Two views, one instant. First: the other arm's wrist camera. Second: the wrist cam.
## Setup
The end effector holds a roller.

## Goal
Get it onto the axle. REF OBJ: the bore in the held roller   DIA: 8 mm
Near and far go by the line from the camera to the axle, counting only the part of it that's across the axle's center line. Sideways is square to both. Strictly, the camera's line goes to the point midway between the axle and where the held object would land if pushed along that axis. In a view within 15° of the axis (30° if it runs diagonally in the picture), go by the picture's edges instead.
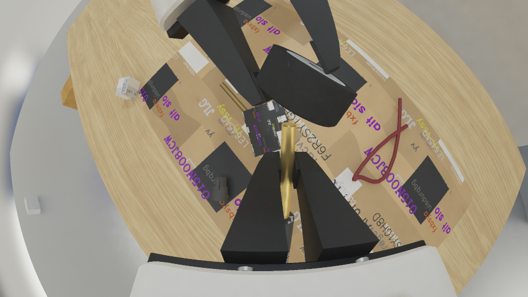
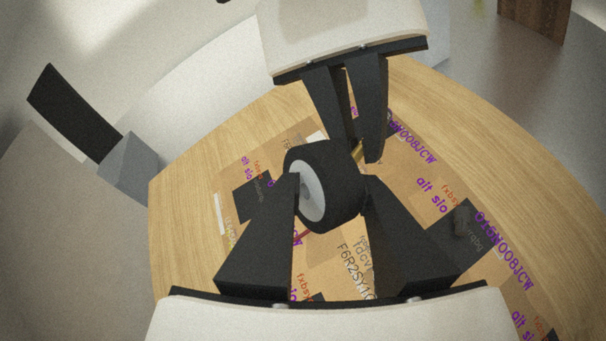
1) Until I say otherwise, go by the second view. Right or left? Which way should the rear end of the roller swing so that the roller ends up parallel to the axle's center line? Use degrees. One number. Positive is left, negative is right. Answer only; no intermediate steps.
-26
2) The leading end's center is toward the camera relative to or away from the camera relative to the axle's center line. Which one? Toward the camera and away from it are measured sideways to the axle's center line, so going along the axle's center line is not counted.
away
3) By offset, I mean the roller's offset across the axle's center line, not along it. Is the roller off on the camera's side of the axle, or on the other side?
the other side
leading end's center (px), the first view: [297, 99]
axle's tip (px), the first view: [289, 123]
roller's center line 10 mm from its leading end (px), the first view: [308, 81]
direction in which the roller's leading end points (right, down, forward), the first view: [-0.43, 0.73, 0.52]
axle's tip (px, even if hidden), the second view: [347, 167]
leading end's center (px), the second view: [334, 180]
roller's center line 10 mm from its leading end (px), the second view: [318, 186]
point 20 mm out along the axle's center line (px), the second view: [333, 187]
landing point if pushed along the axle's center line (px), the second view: [342, 170]
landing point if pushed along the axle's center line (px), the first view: [296, 123]
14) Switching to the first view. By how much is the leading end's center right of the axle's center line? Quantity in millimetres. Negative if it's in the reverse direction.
3.4
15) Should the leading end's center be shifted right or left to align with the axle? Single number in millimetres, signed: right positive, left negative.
-3.4
